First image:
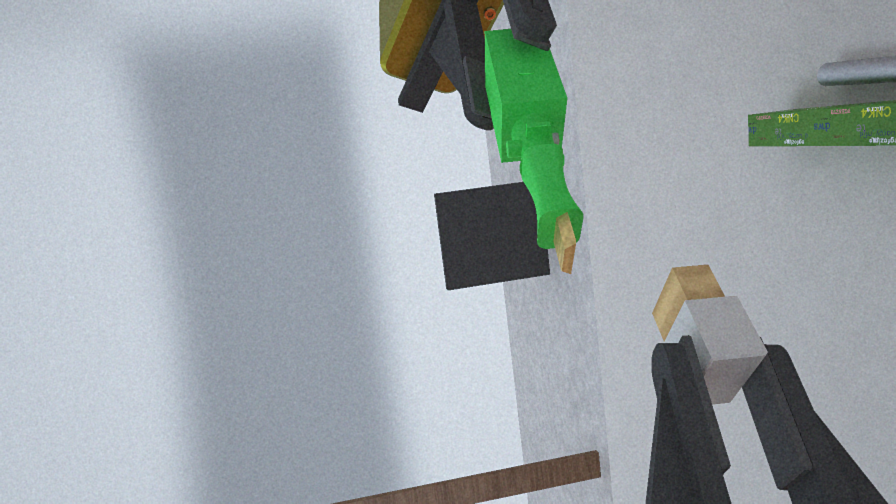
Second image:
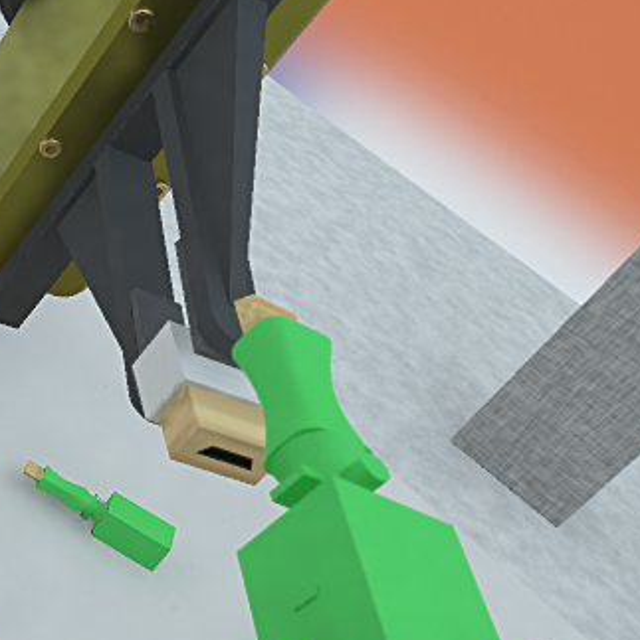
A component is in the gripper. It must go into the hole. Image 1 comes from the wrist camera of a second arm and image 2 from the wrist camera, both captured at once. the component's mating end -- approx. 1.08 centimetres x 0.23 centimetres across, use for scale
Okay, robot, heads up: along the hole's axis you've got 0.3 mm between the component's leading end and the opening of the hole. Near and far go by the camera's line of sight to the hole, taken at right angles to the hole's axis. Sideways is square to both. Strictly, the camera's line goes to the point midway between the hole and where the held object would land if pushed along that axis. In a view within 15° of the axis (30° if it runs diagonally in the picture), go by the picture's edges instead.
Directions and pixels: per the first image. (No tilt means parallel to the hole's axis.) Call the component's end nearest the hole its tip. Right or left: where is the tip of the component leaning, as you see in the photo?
left
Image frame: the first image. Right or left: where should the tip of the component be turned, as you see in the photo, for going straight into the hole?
right
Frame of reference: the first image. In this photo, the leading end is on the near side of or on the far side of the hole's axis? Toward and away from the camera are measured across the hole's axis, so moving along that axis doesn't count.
Near side
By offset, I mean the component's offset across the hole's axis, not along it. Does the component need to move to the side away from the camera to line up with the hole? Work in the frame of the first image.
Yes
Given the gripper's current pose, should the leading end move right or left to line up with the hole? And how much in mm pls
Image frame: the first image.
Right, 19.3 mm
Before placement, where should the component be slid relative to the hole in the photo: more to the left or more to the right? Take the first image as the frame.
It should be slid more to the right.
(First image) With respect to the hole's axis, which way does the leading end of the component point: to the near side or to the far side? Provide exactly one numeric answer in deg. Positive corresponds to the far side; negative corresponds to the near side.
1
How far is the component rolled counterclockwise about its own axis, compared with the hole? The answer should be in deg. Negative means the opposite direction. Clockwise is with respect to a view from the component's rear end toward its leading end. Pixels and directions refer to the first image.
-4
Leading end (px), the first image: x=568, y=259
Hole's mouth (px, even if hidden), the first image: x=678, y=289
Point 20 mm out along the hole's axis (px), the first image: x=649, y=227
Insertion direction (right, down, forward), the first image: [0.11, 0.74, -0.66]
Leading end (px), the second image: x=268, y=308
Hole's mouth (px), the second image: x=228, y=457
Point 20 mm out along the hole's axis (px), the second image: x=258, y=553
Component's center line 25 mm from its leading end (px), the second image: x=309, y=435
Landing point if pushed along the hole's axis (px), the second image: x=267, y=307
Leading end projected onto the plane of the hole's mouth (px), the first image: x=568, y=261
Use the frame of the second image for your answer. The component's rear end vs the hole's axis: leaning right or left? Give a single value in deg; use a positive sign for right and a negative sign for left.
-2
